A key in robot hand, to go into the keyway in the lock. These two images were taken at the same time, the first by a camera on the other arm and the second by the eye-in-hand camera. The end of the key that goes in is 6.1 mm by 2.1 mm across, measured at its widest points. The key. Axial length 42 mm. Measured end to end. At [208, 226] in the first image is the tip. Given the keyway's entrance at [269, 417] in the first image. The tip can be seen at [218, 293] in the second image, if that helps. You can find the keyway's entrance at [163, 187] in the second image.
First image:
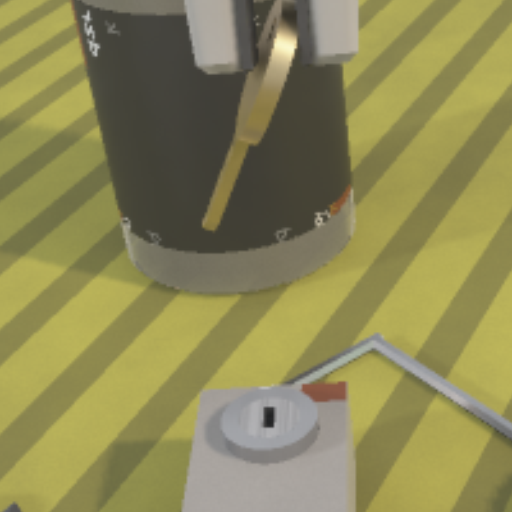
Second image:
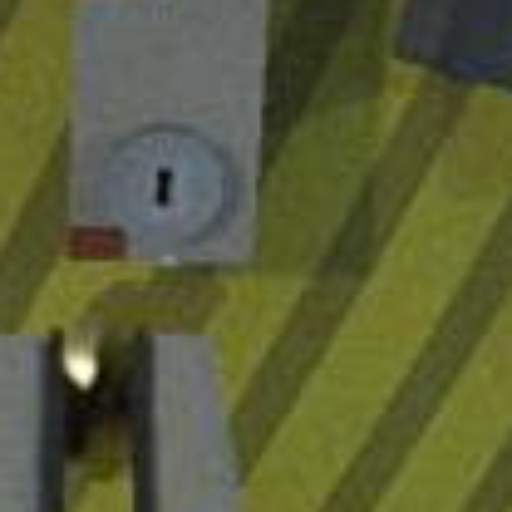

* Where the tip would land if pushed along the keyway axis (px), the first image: [242, 419]
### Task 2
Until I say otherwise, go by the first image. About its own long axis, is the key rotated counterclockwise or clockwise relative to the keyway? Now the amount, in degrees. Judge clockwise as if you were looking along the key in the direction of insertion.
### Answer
Hard to tell from this view: probably between 17.0 deg clockwise and 13.0 deg counterclockwise. A closer look or another angle would help.
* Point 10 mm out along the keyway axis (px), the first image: [262, 376]
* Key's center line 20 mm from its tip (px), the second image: [156, 347]
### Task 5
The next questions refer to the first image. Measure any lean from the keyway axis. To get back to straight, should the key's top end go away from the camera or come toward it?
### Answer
Away
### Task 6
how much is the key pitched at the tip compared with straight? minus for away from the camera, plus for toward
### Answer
-6.0°
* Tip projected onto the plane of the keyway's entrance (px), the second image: [196, 186]
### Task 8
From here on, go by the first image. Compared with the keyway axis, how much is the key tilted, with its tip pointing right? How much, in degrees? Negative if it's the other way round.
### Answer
-25.7
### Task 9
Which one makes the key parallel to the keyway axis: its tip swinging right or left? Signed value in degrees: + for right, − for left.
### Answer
25.7
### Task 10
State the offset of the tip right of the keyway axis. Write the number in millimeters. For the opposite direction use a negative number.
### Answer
-5.2
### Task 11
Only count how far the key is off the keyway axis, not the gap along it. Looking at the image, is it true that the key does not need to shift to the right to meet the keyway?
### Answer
No
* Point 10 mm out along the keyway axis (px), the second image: [166, 208]
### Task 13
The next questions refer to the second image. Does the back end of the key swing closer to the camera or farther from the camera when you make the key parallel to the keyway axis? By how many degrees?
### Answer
7.3 deg farther
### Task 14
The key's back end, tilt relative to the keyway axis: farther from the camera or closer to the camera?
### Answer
Closer
